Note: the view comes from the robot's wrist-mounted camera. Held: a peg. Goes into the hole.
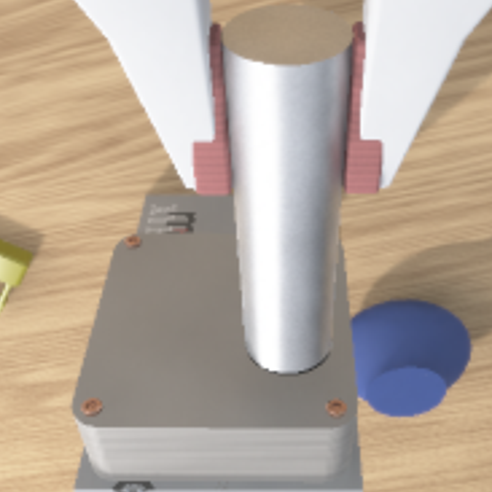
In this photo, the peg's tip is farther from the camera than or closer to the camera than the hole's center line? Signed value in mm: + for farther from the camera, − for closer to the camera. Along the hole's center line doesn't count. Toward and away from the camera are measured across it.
-10.6
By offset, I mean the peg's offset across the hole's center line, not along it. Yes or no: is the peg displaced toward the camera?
Yes
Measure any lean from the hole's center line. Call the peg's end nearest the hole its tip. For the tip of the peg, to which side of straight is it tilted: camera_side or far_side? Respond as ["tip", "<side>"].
["tip", "far_side"]
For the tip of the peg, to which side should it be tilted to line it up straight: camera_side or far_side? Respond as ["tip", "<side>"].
["tip", "camera_side"]
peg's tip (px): (288, 338)
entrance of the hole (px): (288, 342)
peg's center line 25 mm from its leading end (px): (287, 261)
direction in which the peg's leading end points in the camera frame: [0.01, 0.65, 0.76]
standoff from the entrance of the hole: 12.7 mm
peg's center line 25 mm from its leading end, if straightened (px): (289, 257)
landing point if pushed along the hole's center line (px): (287, 373)
